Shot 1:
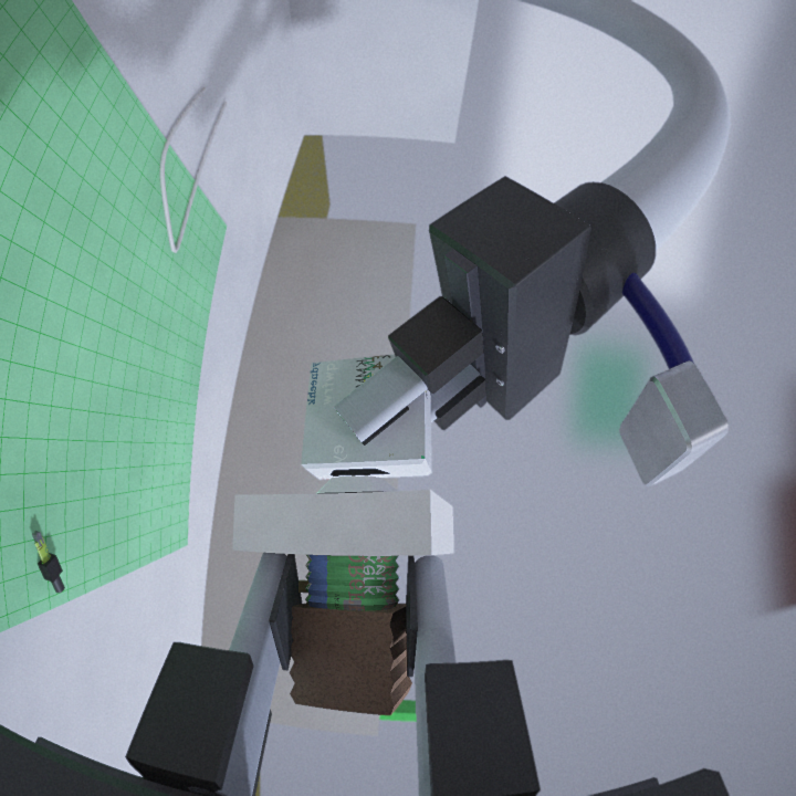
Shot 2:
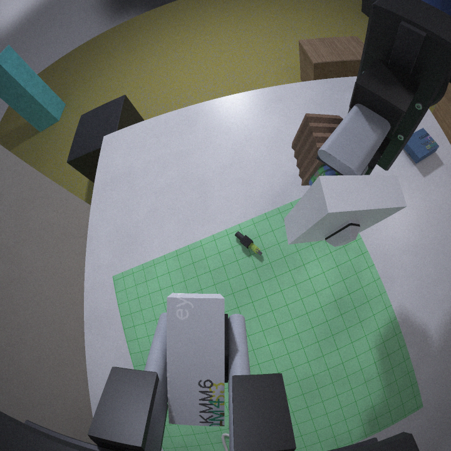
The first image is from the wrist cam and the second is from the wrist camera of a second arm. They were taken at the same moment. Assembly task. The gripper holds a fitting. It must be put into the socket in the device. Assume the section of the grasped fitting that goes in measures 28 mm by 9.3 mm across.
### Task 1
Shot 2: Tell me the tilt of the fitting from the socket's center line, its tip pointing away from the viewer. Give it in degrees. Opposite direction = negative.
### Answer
+1

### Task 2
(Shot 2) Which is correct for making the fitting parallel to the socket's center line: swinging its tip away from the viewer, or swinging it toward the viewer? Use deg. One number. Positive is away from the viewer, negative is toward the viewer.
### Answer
-1

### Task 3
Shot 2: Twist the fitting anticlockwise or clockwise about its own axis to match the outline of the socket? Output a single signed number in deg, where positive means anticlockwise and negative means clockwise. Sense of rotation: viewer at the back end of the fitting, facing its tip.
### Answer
-2

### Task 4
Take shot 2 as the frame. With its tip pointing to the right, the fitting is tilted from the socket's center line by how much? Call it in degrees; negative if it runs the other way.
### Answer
+6

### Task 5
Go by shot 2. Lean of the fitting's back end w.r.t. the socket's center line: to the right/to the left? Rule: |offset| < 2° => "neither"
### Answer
left

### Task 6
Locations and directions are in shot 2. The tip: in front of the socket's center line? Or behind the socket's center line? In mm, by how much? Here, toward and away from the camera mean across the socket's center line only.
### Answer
5.4 mm in front

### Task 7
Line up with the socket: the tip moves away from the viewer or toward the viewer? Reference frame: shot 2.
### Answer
away

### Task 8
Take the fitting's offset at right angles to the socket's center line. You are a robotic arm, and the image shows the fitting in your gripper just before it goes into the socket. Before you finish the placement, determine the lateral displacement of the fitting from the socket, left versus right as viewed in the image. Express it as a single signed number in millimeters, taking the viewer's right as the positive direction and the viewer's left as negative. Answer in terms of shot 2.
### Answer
+73.0 mm

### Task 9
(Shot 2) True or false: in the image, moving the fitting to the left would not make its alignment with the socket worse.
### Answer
True
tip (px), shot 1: (352, 477)
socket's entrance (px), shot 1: (357, 472)
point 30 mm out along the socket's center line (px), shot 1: (354, 534)
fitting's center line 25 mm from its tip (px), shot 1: (352, 560)
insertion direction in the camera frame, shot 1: [0.01, -0.90, 0.43]
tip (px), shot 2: (346, 242)
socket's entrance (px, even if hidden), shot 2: (205, 294)
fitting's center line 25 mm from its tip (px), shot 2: (335, 196)
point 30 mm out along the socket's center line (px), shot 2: (205, 239)
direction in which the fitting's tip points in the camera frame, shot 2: [0.10, 0.95, -0.29]
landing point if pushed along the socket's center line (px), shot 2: (349, 288)
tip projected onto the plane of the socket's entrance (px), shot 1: (356, 409)

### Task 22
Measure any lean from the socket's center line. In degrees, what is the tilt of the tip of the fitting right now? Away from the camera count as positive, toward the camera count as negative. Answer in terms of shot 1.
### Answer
-6°

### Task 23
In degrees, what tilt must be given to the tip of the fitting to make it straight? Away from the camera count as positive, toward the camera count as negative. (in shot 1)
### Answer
+6°

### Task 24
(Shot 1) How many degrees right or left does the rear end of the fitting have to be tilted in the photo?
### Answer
2° left.

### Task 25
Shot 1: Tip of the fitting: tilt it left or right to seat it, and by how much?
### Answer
Right by 2°

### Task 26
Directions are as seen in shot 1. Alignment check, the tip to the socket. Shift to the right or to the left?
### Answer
right

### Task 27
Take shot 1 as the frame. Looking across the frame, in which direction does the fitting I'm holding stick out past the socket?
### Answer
To the left.
